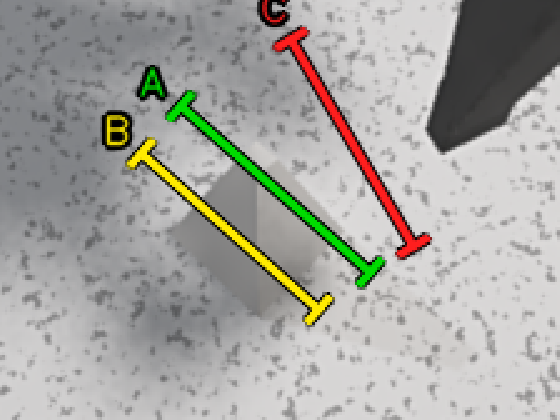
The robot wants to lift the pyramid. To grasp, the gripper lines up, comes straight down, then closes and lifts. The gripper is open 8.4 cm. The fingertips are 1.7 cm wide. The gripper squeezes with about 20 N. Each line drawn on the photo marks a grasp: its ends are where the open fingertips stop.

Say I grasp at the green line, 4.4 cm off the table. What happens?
It's held firmly, and lifts cleanly.
